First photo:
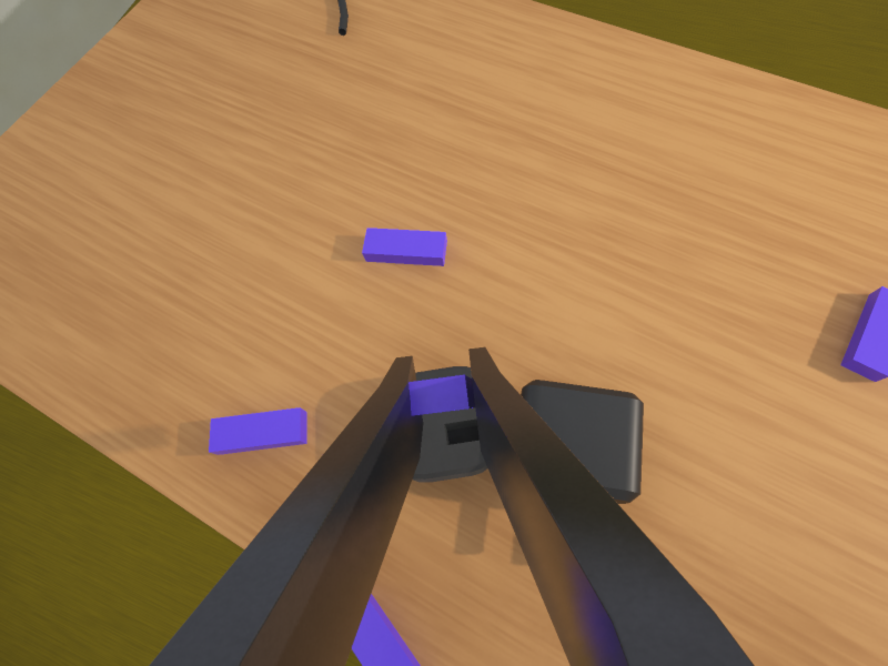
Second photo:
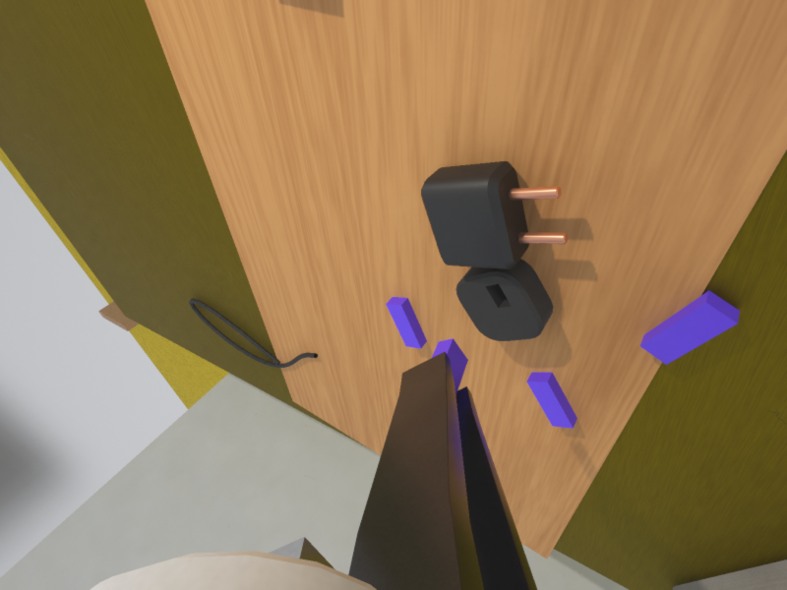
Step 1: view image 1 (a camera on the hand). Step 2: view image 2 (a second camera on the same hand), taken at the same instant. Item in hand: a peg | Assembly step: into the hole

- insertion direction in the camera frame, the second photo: [0.55, -0.59, 0.59]
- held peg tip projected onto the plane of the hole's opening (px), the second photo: (492, 296)
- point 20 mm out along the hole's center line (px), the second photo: (478, 324)
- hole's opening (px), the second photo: (498, 296)
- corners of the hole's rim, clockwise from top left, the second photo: (485, 286), (498, 283), (511, 306), (498, 308)
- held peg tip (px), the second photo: (453, 350)
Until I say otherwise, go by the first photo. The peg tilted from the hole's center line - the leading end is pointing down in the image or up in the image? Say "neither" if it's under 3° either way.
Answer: up
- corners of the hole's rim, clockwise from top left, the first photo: (444, 424), (480, 418), (483, 439), (447, 445)
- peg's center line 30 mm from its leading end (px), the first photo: (440, 395)
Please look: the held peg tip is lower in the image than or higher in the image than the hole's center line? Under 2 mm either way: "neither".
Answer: higher
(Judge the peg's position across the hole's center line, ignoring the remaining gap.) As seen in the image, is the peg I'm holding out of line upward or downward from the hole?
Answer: upward
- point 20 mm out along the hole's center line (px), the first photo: (460, 420)
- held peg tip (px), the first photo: (456, 397)
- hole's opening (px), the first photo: (463, 431)
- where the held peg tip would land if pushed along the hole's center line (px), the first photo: (463, 423)
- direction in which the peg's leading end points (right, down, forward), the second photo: [0.35, -0.61, 0.71]
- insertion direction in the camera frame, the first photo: [0.07, 0.36, 0.93]
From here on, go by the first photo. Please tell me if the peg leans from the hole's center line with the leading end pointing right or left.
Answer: right
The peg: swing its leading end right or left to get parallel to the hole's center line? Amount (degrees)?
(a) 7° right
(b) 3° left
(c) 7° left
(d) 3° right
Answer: b
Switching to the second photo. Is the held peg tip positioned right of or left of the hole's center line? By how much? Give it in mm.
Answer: left, 2.0 mm
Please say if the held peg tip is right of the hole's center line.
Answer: no
